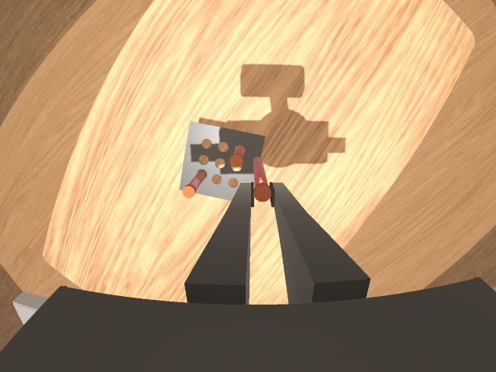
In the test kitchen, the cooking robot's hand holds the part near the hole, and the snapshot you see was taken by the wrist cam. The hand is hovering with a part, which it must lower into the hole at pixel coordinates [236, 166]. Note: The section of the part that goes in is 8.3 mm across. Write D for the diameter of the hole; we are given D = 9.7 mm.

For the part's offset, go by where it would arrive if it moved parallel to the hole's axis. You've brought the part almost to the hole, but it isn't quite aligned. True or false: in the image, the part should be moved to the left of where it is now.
True
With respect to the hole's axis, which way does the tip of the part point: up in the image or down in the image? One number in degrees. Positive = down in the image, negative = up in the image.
0
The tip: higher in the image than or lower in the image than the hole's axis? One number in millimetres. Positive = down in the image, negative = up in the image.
-7.4
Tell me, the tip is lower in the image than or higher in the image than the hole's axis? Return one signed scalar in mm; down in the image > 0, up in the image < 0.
-7.4
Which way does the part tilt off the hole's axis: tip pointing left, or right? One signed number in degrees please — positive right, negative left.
-1
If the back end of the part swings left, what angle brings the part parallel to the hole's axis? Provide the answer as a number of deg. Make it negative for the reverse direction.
+1
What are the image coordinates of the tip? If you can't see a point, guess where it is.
(257, 161)
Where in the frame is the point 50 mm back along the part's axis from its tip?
(259, 174)
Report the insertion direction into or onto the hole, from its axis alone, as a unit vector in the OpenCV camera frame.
[0.02, -0.27, 0.96]
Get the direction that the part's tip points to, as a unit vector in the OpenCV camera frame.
[0.00, -0.28, 0.96]
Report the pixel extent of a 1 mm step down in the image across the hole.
1.0
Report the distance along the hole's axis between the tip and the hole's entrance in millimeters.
Can't tell exactly when looking along the axis: roughly 0 to 19 mm. A side view would help.
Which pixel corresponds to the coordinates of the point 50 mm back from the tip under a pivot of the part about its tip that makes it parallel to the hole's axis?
(258, 173)
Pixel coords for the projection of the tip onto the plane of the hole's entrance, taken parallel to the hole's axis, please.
(257, 159)
